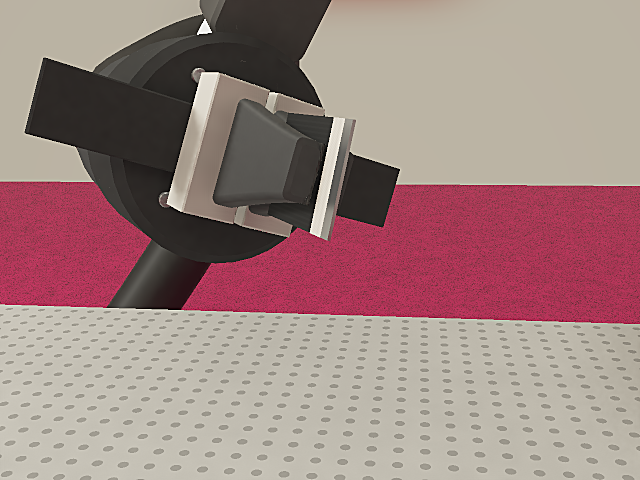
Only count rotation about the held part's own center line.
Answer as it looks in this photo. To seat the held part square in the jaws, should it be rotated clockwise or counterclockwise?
Clockwise

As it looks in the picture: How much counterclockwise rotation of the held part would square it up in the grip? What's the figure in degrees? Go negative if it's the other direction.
-4

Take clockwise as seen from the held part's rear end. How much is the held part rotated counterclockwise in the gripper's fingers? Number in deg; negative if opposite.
-4
